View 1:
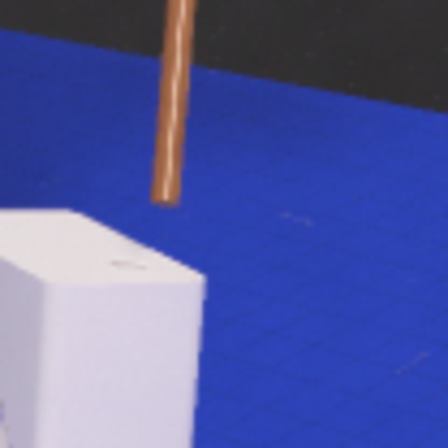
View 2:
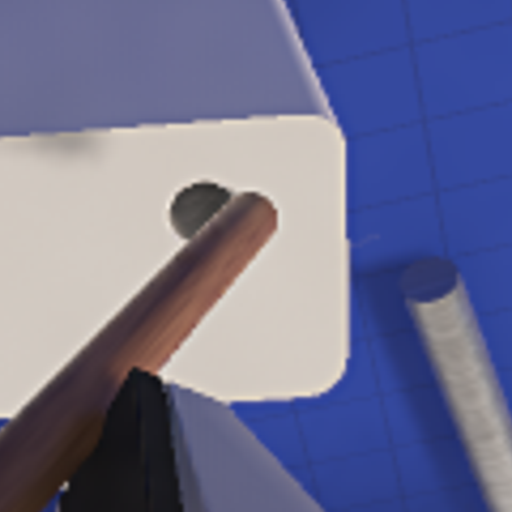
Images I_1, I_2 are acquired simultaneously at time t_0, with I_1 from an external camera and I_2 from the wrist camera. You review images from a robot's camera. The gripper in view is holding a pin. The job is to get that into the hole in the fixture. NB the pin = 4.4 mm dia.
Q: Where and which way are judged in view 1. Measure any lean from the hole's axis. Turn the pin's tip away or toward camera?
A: away

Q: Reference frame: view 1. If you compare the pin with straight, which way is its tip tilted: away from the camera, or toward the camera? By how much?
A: Toward the camera, 23 degrees

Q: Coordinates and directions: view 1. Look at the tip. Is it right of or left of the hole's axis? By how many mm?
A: Right, 5 mm

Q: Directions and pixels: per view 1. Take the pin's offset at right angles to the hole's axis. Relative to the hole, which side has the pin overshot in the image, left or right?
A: Right

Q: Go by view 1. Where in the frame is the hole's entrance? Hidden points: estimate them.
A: [127, 263]

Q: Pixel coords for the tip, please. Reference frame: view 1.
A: [164, 203]

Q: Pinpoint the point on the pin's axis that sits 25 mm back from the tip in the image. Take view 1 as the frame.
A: [178, 40]

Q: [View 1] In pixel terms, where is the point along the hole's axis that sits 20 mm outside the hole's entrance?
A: [136, 131]

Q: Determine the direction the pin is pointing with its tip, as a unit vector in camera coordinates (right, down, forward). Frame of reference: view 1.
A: [-0.08, 1.00, -0.03]

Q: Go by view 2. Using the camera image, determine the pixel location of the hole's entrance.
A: [203, 215]

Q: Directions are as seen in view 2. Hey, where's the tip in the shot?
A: [250, 219]

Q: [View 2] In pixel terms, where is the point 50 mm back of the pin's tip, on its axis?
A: [32, 456]

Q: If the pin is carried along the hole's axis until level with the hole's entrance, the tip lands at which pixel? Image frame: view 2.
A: [236, 168]

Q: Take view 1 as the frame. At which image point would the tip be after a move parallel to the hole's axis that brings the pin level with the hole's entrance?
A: [160, 267]
